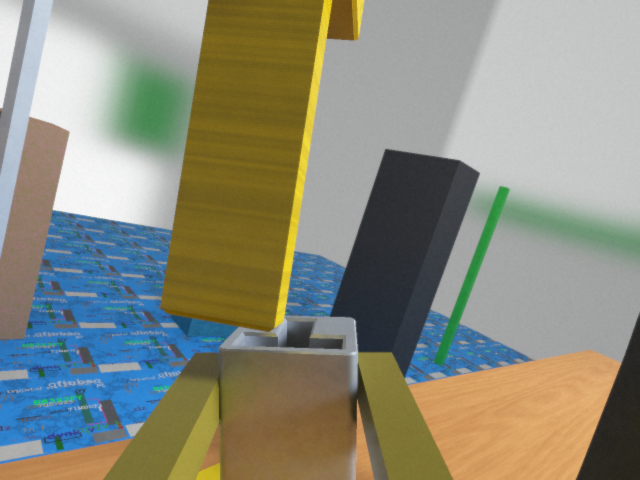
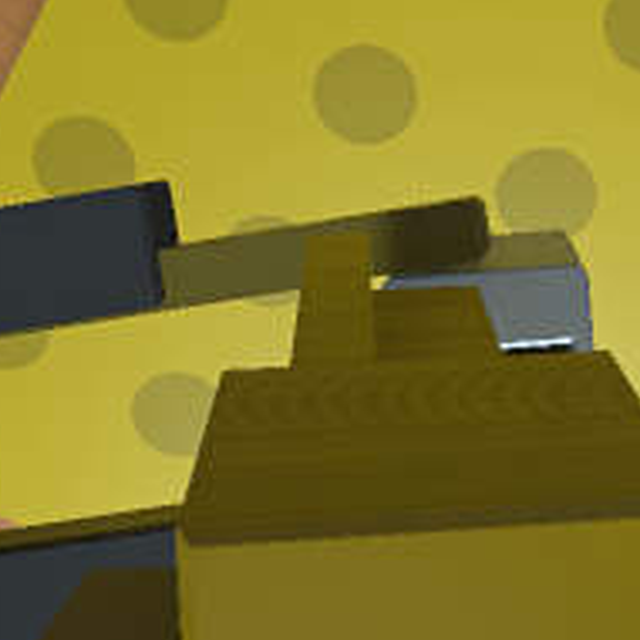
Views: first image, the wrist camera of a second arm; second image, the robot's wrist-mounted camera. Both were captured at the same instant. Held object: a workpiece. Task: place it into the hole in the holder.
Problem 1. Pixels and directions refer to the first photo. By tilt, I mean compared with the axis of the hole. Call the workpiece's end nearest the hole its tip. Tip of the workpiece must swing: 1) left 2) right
2
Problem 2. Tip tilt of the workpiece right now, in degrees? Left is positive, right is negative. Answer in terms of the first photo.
+9°
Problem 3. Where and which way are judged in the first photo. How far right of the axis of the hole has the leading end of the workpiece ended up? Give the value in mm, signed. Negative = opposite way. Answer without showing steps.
-14.4
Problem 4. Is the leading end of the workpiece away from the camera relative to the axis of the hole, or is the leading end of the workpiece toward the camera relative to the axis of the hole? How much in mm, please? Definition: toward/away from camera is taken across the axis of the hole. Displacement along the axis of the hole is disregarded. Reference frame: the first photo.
toward, 10.2 mm
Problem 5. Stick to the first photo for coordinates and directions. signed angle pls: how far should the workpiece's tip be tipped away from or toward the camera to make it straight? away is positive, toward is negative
+4°
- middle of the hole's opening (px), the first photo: [295, 330]
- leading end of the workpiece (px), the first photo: [235, 315]
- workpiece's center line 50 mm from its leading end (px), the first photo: [268, 100]
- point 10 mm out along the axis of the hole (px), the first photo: [295, 292]
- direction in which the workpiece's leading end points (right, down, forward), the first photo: [-0.15, 0.99, -0.02]
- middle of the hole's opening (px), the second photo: [490, 376]
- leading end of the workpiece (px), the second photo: [395, 310]
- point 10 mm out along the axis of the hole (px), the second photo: [490, 390]
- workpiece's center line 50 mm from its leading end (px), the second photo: [410, 437]
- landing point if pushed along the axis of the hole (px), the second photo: [398, 303]
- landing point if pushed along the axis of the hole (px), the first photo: [235, 345]
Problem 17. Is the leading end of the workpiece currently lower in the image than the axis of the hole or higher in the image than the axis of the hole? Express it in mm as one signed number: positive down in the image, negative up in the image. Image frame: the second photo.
-11.0
